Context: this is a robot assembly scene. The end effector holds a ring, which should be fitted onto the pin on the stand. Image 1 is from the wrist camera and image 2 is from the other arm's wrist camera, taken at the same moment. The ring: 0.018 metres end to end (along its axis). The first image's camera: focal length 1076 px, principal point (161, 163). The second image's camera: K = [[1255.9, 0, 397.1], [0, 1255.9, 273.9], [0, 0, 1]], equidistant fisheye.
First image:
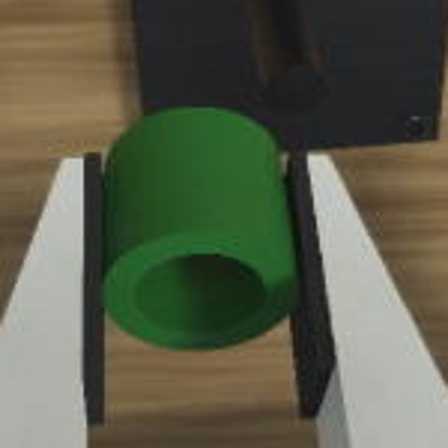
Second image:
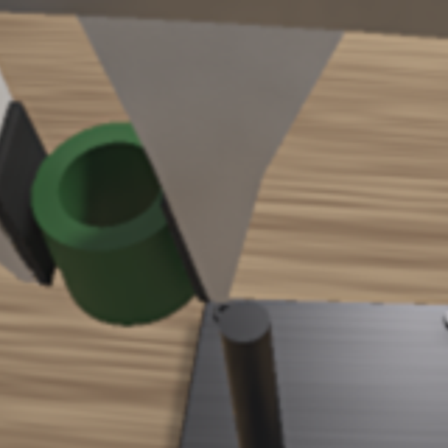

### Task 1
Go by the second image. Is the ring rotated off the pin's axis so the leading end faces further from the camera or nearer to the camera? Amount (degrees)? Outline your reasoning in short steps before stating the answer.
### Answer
Leading end at (137, 264)
10 mm back along its center line: (122, 220)
If it were straight, that would be at (126, 211)
The difference has a component of 7.4 px nearer to the camera
At about 5.33 px/mm, that's 7.4 / 5.33 = 1.4 mm
Its tail end leans asin(1.4 / 10) = 8° that way, so its leading end points further from the camera
Answer: 8° further
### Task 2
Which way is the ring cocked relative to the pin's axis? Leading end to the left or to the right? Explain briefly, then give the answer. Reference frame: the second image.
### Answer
Leading end at (137, 264)
10 mm back along its center line: (122, 220)
If it were straight, that would be at (126, 211)
The difference has a component of 4.9 px to the left
At about 7.65 px/mm, that's 4.9 / 7.65 = 0.6 mm
Its tail end leans asin(0.6 / 10) = 3° that way, so its leading end points to the right
Answer: Right
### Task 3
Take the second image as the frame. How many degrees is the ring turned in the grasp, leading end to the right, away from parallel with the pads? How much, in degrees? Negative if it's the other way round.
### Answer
1
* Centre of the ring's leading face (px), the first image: (192, 169)
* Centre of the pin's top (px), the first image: (295, 90)
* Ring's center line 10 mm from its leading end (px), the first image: (196, 236)
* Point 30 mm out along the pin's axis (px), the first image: (335, 253)
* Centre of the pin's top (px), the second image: (244, 321)
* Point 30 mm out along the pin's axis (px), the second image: (224, 166)
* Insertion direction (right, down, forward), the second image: [0.00, 0.67, 0.74]
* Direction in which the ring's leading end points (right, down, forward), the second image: [0.02, 0.55, 0.83]
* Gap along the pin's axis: 12.7 mm
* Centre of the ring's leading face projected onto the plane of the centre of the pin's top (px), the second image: (150, 324)
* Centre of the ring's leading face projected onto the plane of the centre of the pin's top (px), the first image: (186, 107)
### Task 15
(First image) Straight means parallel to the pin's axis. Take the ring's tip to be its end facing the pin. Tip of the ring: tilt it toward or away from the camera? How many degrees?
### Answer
Away, 9°
